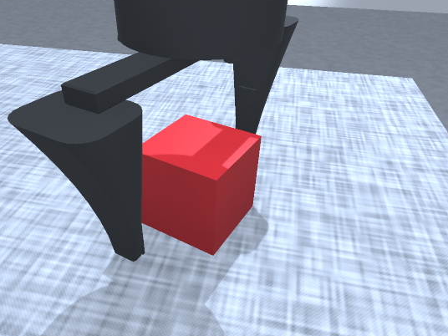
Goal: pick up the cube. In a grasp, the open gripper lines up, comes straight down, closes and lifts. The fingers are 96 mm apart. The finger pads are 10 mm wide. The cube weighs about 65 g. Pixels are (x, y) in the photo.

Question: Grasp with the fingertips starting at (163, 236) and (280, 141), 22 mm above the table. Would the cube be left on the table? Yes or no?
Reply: No
